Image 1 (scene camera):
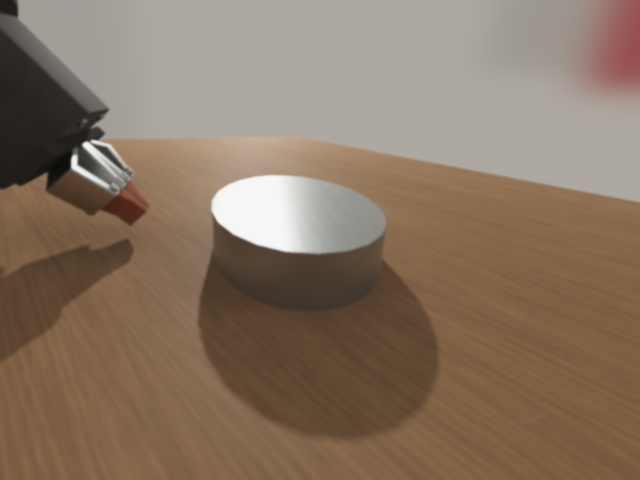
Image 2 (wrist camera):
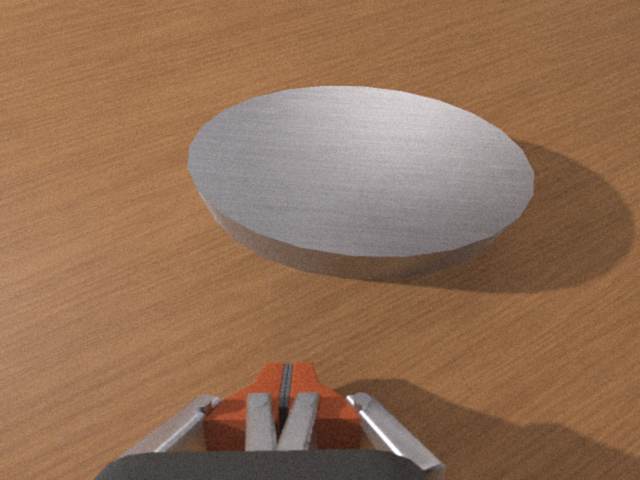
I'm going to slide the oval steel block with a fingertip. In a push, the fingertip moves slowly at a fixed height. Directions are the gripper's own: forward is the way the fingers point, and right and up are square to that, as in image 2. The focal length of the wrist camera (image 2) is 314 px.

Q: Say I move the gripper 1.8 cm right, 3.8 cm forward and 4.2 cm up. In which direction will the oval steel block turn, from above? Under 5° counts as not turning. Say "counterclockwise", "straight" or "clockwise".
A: straight

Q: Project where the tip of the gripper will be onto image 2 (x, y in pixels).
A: [337, 227]
